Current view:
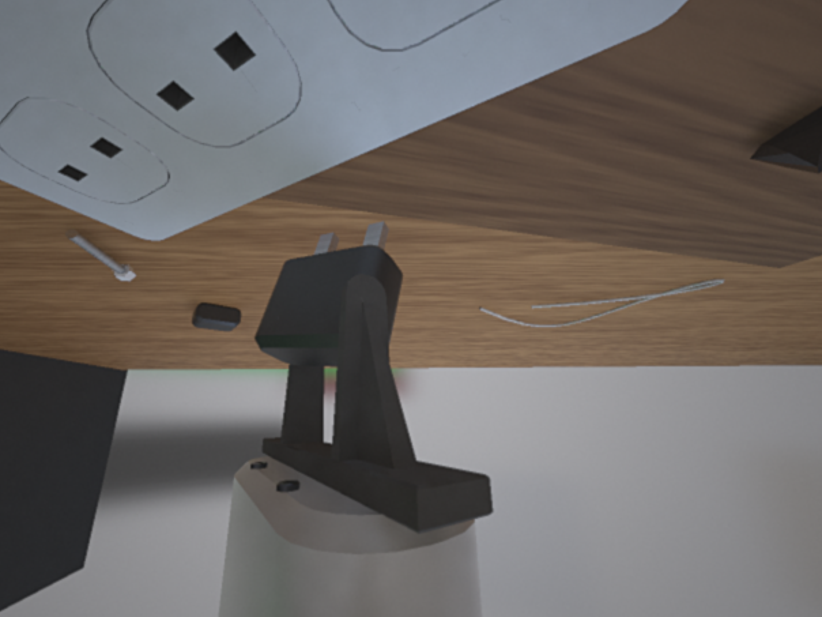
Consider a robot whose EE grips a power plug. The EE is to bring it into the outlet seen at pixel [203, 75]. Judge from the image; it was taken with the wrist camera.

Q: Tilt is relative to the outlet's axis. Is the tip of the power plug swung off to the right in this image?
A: Yes.
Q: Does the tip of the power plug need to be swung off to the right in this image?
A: No.
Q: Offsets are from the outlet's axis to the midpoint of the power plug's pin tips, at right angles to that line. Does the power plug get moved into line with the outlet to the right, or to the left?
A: left
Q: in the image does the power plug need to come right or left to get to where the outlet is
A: left
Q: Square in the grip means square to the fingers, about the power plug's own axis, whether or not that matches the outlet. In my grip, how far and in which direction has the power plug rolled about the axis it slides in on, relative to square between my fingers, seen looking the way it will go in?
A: 30.6° clockwise
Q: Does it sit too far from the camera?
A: Yes.
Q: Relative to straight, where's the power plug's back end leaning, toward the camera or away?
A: It's leaning toward the camera.
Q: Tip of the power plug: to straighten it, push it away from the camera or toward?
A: Toward
